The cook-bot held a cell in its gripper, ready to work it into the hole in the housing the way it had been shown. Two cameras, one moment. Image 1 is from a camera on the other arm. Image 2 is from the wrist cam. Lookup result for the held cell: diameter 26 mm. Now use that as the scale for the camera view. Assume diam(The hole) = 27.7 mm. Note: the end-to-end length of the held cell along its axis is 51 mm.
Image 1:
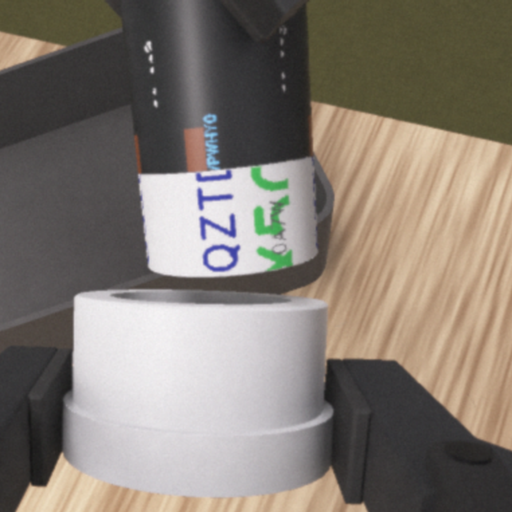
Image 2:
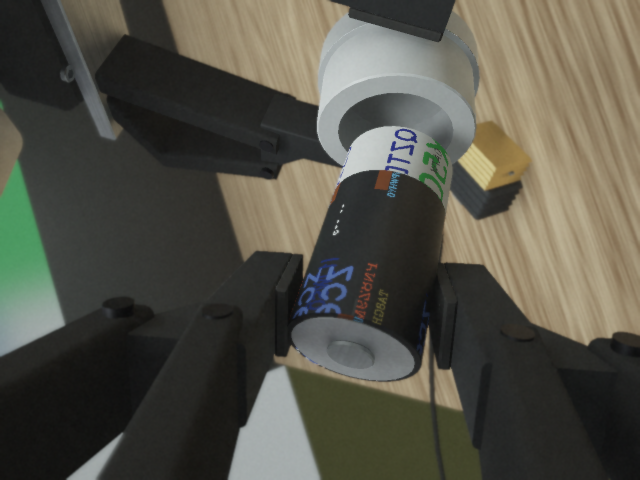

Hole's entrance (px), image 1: (199,297)
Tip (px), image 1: (231,259)
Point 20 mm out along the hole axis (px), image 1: (203,165)
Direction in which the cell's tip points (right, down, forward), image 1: [0.11, 0.96, 0.25]
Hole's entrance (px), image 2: (394,134)
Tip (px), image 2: (398,167)
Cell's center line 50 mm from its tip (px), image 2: (351,351)
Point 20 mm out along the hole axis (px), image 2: (391,203)
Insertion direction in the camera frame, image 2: [0.10, -0.86, 0.50]
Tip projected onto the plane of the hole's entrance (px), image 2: (399,148)
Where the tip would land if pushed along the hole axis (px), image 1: (230,297)
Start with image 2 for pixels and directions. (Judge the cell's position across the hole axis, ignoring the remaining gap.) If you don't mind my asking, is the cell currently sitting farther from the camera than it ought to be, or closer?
farther
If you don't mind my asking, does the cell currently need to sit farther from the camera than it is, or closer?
closer
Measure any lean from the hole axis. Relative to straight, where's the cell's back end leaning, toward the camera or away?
It's leaning toward the camera.
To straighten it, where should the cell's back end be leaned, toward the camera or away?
It should be leaned away from the camera.
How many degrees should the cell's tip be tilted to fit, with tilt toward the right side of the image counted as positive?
-8.7°
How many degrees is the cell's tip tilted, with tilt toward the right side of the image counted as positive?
8.7°
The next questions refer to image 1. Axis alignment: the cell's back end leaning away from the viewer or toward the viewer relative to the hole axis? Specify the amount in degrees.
Toward, 10.5°
